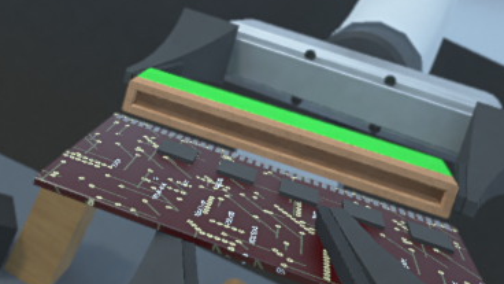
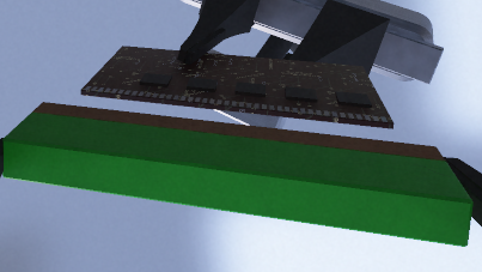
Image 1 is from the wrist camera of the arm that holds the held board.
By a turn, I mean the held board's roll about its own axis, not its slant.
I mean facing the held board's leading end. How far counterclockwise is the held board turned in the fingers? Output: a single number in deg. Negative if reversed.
14
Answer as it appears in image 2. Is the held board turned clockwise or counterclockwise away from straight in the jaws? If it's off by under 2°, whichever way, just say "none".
counterclockwise
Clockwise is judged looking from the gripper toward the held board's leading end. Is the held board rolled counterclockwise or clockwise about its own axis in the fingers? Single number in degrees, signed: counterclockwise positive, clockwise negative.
-14
